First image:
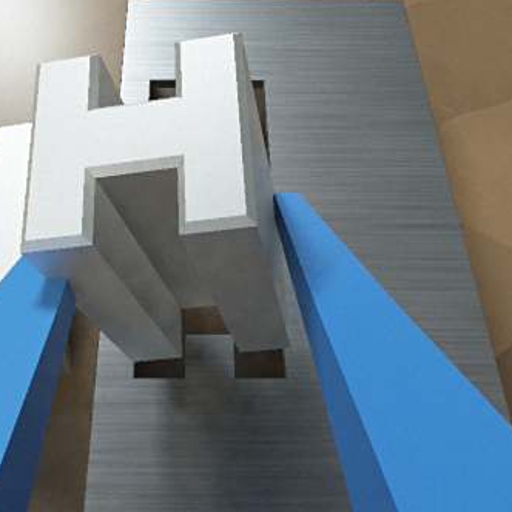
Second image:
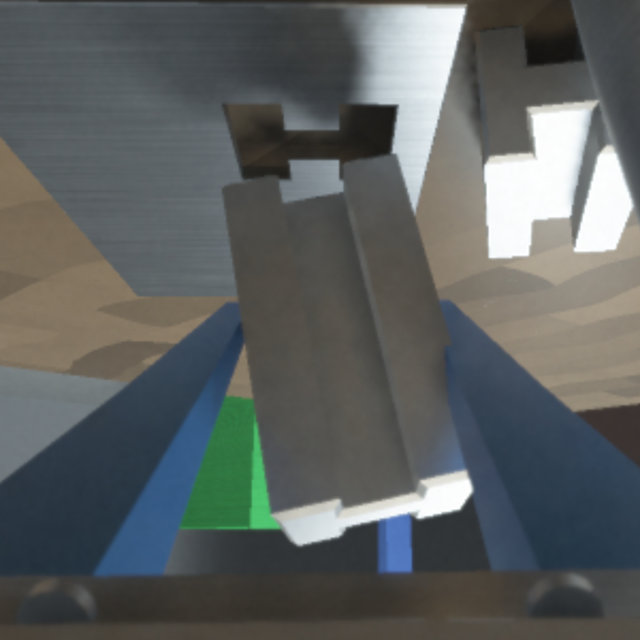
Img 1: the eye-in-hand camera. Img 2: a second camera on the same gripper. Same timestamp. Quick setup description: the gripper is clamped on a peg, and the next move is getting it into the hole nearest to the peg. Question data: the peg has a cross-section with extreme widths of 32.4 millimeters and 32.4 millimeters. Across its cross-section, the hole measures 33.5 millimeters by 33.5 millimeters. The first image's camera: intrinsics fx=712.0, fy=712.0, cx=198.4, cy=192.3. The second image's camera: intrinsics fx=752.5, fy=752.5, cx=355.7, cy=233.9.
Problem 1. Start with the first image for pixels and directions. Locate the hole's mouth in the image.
[209, 308]

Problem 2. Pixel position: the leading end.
[208, 281]

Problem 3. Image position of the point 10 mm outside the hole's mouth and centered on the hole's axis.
[209, 288]

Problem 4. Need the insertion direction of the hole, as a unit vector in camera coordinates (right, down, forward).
[-0.01, 0.58, 0.81]

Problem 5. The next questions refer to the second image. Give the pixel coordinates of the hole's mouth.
[313, 145]

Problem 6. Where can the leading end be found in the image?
[314, 209]

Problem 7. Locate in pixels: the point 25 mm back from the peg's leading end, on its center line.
[339, 323]

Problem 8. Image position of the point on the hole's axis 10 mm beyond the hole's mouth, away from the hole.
[312, 189]

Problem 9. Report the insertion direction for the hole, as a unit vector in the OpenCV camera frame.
[-0.01, -0.93, 0.36]

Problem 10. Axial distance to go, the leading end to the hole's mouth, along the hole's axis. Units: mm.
15.0 mm

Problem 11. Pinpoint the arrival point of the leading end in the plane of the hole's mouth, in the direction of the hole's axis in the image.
[315, 143]

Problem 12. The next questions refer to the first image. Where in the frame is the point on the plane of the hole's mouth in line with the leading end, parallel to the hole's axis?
[207, 312]

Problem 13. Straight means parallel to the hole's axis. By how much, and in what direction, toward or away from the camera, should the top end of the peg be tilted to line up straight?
8.0° away from the camera

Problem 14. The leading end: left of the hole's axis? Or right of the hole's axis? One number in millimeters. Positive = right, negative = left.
-0.4

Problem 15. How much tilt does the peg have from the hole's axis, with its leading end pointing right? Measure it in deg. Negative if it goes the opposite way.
10.9

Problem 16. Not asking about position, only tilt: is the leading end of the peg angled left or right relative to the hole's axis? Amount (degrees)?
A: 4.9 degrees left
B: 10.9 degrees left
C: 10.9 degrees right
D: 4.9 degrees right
C

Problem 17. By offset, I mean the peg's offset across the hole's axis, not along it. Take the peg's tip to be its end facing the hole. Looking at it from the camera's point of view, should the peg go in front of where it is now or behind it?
behind

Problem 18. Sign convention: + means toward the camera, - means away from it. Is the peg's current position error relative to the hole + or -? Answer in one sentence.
The error is +.

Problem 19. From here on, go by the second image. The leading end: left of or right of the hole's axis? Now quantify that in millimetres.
0.4 mm right

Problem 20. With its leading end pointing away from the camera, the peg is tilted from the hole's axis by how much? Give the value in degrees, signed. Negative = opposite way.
7.9

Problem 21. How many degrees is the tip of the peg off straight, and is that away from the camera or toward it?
7.9°, away from the camera
